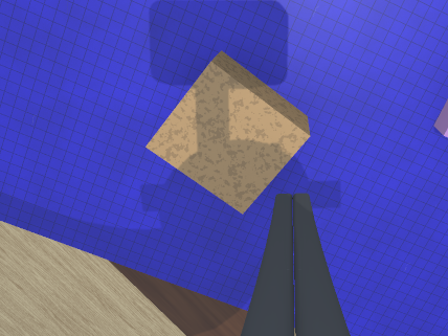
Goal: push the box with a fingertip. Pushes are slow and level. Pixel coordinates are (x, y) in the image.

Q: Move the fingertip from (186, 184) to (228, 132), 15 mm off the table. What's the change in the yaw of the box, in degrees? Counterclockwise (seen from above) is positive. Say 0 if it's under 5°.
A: 0
